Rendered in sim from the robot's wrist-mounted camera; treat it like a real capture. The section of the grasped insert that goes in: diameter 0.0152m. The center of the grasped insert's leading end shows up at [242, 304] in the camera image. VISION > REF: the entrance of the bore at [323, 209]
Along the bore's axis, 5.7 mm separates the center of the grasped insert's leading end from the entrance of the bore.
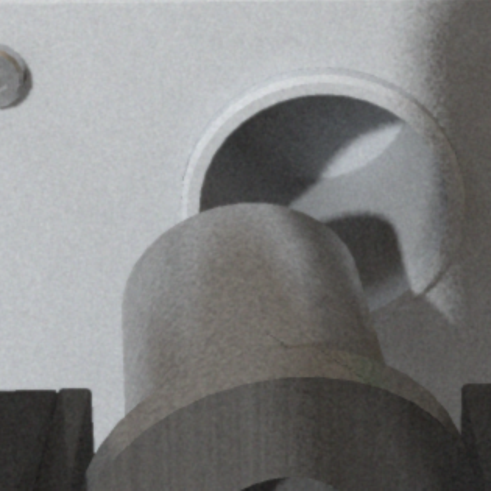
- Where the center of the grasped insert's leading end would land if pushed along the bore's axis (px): [243, 256]
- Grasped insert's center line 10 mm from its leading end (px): [262, 422]

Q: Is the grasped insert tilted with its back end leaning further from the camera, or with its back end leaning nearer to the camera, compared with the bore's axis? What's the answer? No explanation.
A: Further

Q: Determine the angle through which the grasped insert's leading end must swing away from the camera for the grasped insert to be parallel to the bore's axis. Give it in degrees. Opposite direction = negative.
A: 8
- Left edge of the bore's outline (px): [199, 212]
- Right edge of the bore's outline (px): [447, 207]

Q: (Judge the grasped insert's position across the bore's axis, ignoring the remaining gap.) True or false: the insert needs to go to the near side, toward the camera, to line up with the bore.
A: True

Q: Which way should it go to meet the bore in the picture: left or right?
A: Right

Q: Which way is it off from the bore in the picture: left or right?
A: Left
